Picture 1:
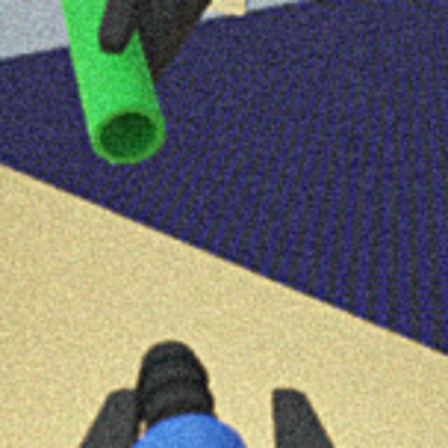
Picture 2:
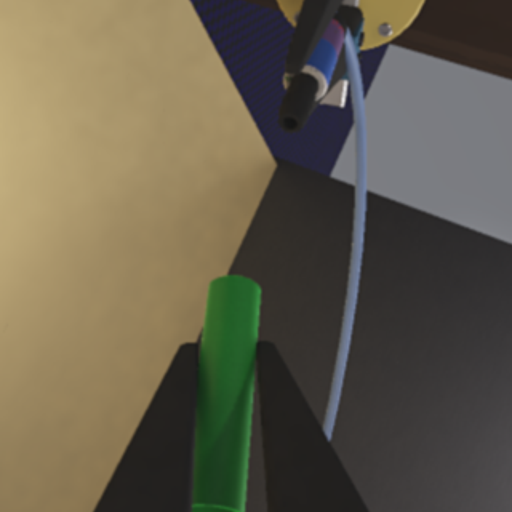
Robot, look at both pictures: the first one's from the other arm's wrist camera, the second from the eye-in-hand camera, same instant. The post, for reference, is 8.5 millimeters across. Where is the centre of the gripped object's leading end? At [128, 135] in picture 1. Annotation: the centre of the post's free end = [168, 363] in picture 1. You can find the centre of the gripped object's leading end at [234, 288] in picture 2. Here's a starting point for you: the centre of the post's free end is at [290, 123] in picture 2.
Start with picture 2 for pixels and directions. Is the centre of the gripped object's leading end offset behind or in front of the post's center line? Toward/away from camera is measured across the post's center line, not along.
In front

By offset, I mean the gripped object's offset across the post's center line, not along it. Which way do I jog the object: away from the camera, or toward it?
away

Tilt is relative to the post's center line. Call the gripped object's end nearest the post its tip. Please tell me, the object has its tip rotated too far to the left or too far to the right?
Too far to the left.

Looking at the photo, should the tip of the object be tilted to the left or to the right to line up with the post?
To the right.

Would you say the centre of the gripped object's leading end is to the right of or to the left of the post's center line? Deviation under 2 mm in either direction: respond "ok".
ok

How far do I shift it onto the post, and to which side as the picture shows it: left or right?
1.5 mm to the left

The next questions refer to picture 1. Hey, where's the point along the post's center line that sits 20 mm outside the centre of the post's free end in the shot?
[149, 270]

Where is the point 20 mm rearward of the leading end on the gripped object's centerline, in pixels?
[109, 60]

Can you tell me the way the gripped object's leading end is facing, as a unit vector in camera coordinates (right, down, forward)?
[0.21, 0.68, -0.71]

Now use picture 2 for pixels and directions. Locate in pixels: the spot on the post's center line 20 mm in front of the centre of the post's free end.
[270, 175]

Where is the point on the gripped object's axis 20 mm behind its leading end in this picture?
[226, 373]

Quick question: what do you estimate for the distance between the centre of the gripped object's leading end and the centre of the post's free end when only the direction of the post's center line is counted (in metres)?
0.0557

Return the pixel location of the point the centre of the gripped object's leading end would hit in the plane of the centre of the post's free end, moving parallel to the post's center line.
[296, 122]

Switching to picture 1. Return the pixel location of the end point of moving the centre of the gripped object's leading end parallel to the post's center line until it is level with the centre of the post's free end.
[174, 350]

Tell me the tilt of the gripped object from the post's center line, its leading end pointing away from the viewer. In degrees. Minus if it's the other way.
13
